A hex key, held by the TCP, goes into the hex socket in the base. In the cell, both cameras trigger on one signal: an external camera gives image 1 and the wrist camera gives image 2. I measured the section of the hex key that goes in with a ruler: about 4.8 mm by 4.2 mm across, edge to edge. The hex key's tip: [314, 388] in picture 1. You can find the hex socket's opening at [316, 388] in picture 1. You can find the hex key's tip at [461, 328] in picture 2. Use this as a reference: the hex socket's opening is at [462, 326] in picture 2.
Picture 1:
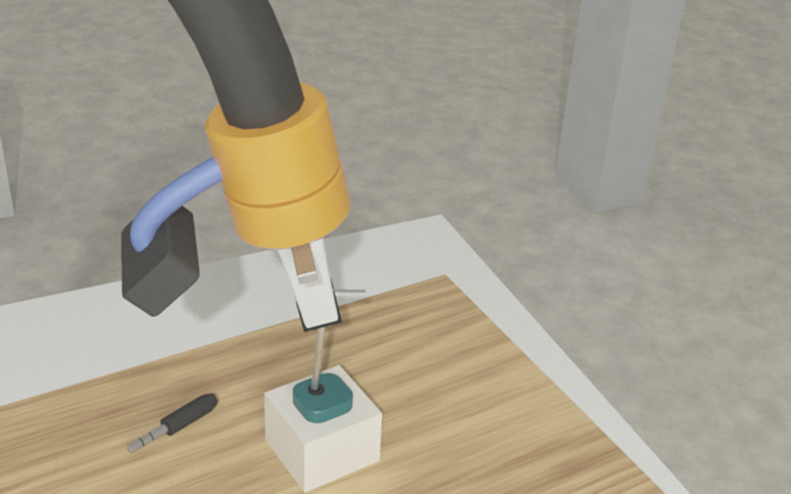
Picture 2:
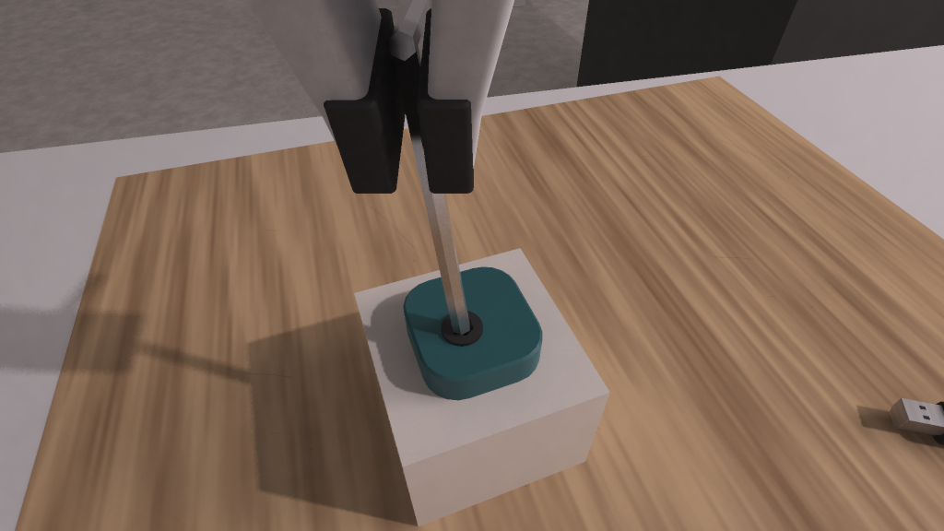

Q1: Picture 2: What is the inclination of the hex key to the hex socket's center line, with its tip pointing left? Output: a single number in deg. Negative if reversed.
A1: -6.3
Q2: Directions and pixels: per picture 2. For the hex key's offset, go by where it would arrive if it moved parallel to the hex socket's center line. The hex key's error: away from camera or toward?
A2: Toward the camera.
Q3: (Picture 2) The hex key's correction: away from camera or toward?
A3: Away from the camera.
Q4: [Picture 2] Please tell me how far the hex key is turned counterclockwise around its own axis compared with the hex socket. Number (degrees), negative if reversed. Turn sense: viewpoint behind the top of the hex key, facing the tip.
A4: -21.4
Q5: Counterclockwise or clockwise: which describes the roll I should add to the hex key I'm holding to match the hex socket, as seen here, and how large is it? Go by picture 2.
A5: Counterclockwise, 21.4°.
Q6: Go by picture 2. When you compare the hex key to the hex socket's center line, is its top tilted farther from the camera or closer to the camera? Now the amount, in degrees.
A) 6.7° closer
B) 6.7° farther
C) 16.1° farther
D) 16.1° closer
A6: B
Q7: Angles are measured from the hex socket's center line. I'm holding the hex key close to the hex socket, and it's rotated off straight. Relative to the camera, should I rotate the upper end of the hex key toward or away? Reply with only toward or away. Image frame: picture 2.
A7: toward
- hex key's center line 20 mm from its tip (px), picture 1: [317, 361]
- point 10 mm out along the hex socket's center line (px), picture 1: [316, 376]
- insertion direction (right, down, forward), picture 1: [-0.05, 0.83, 0.56]
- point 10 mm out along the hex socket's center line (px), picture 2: [461, 301]
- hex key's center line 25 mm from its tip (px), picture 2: [446, 252]
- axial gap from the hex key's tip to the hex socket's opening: 0.0005 m
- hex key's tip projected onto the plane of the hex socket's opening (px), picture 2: [461, 329]
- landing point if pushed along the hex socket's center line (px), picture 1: [314, 388]
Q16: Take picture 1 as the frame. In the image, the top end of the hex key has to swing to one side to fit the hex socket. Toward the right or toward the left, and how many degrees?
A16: Toward the left, 5.2°
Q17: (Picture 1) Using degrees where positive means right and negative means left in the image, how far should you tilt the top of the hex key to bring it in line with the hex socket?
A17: -5.2°
